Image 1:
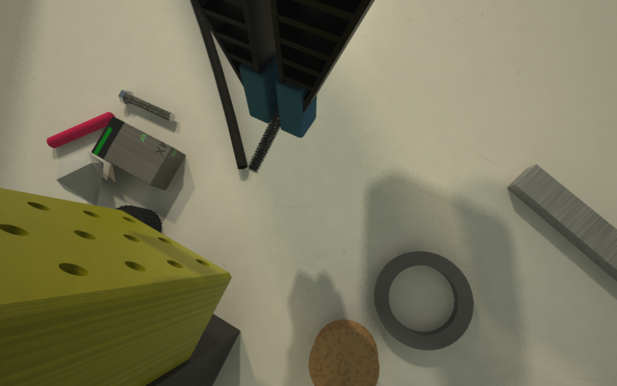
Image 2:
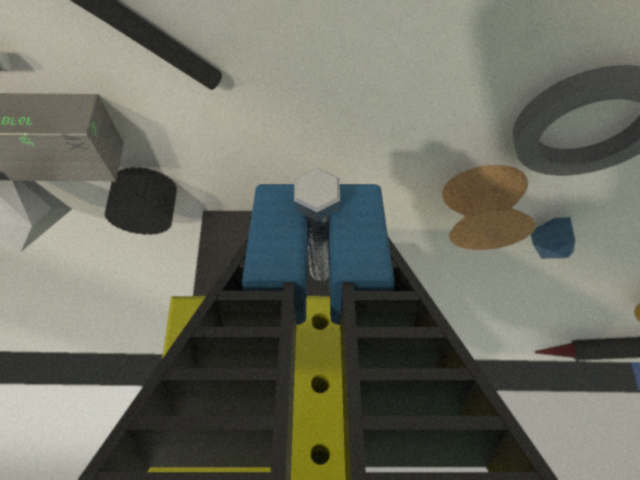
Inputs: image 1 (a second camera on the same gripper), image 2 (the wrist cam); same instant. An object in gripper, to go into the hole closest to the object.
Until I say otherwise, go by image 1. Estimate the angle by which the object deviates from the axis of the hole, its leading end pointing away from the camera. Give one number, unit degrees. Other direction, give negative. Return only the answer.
1

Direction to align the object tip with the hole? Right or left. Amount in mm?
0.0 mm

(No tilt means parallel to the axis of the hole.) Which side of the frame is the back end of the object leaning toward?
Left
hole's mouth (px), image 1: (202, 262)
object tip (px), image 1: (251, 171)
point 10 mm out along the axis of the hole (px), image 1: (216, 238)
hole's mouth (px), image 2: (320, 321)
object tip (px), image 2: (320, 271)
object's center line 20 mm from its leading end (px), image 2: (319, 234)
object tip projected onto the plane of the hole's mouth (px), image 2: (320, 321)
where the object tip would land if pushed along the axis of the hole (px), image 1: (202, 262)

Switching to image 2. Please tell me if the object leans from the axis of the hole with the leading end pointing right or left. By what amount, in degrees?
1° right
